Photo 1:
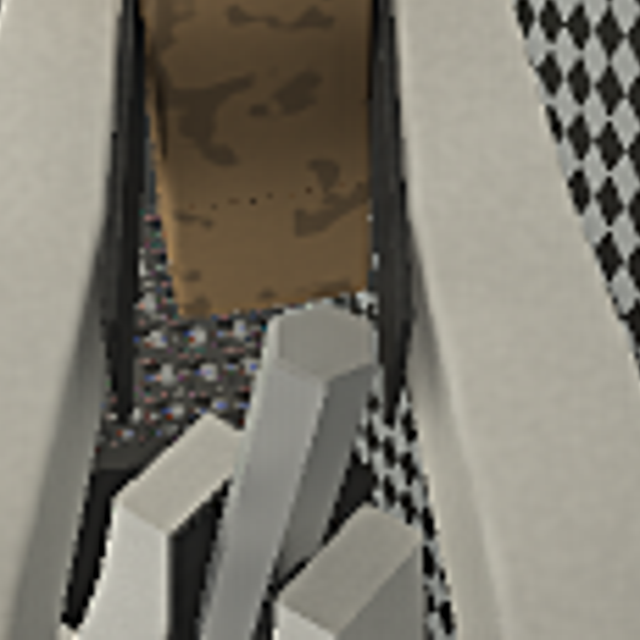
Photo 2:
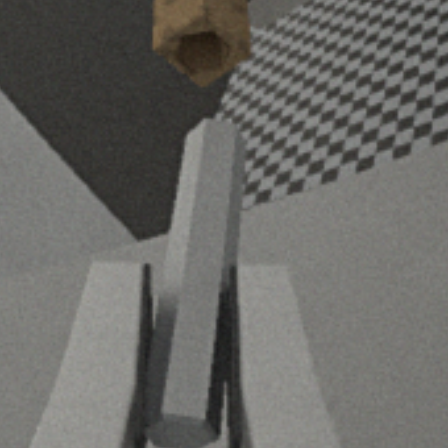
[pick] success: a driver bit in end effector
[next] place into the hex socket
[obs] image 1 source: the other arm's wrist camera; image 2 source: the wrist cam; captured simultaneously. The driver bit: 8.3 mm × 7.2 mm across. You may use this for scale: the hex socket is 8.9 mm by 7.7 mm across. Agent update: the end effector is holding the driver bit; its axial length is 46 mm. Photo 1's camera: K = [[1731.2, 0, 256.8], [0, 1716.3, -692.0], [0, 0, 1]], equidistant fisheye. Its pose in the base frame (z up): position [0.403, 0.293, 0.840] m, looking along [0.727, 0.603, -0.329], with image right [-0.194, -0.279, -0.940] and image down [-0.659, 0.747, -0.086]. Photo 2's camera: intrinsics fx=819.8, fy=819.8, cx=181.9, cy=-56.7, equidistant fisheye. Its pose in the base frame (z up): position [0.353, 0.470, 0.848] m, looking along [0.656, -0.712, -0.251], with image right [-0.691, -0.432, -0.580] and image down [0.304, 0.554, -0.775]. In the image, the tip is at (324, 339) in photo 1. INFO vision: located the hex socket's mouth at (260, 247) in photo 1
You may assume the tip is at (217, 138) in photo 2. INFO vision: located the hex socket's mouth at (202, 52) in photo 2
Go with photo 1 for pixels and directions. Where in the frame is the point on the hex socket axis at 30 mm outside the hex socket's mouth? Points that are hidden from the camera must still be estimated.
(272, 485)
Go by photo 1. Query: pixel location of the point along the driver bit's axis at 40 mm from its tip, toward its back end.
(249, 602)
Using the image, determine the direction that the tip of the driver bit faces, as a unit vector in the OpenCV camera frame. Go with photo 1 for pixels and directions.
[0.13, -0.94, -0.32]
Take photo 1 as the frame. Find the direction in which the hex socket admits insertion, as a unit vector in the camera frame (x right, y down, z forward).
[-0.03, -0.94, -0.34]
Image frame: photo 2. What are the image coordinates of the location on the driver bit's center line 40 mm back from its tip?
(184, 386)
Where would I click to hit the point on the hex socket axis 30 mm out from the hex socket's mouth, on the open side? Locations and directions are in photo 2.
(206, 216)
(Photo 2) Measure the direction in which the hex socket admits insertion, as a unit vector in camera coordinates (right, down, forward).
[0.00, -0.56, 0.83]
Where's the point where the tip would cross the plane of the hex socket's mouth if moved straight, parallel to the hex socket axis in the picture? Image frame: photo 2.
(214, 72)
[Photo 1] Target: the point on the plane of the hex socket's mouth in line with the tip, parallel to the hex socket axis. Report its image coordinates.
(323, 221)
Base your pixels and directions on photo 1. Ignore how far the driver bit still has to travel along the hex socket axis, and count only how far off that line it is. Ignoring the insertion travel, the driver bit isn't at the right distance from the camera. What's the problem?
It's too far from the camera.
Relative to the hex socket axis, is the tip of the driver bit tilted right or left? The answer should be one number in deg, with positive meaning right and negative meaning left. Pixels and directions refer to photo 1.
9
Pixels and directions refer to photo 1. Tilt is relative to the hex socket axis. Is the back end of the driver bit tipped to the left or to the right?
left
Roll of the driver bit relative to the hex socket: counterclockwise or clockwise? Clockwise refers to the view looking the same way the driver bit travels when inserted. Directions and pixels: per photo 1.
Clockwise
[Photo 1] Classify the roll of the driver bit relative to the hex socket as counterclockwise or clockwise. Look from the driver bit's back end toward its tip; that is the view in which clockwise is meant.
Clockwise
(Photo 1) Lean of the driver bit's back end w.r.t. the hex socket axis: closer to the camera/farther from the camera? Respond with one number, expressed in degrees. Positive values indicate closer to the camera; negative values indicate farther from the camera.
1
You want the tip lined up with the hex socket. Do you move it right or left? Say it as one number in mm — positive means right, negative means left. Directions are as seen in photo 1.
-3.9
